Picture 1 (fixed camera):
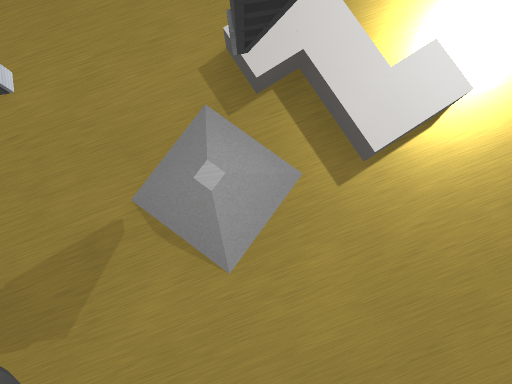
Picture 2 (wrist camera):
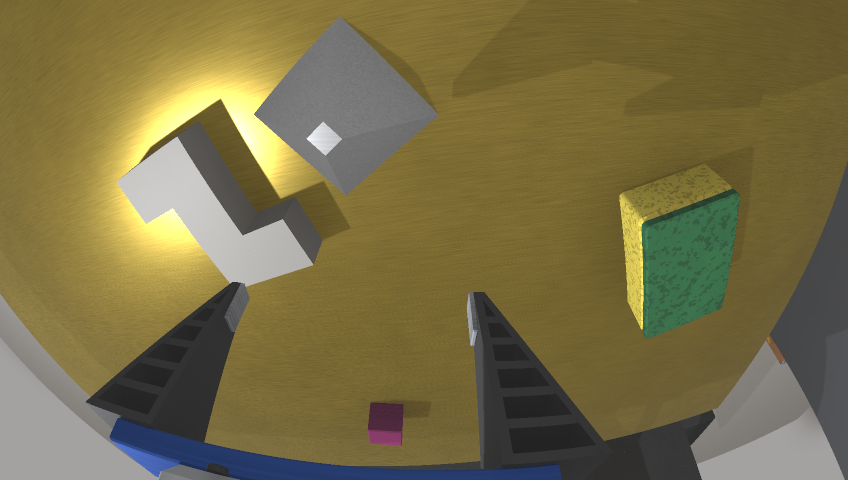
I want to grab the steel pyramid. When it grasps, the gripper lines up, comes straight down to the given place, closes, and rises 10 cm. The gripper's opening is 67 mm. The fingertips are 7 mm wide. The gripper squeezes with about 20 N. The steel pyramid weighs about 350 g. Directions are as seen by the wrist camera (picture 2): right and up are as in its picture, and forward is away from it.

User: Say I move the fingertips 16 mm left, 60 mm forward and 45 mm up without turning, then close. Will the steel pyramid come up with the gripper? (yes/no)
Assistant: no

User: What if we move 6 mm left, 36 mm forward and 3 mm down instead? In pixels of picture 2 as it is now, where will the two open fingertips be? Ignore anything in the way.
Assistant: [273, 287] and [441, 294]

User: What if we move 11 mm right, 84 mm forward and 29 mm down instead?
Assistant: [341, 325] and [470, 329]

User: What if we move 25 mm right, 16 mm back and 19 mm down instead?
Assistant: [311, 373] and [564, 376]

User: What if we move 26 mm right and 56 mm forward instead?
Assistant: [358, 275] and [511, 279]
